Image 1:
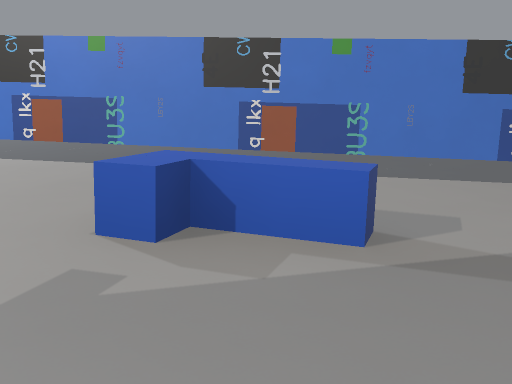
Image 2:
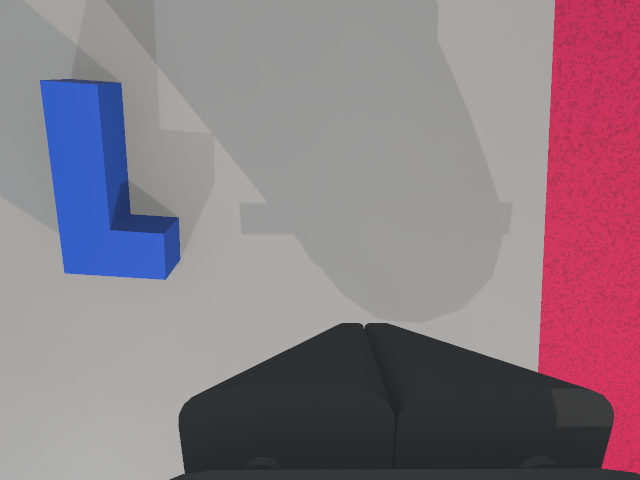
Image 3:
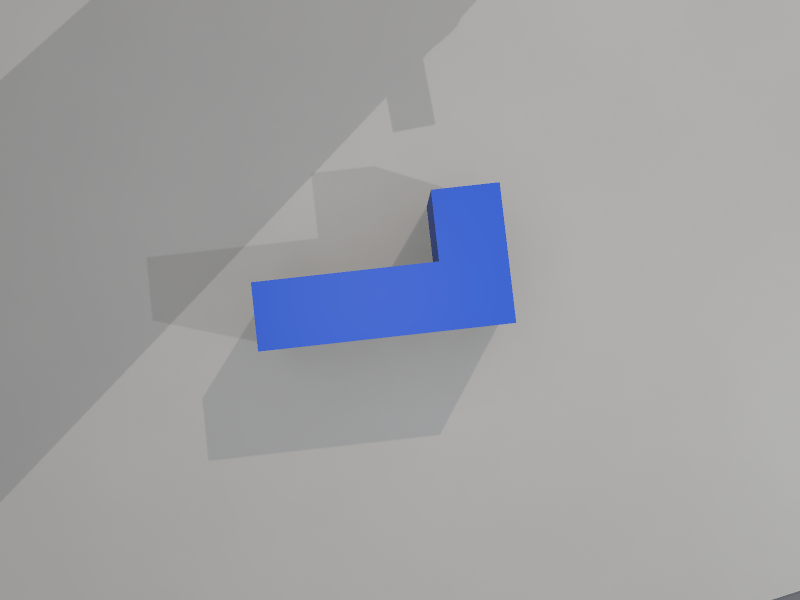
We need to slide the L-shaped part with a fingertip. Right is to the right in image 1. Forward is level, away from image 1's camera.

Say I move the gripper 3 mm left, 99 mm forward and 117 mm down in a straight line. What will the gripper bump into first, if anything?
Nothing
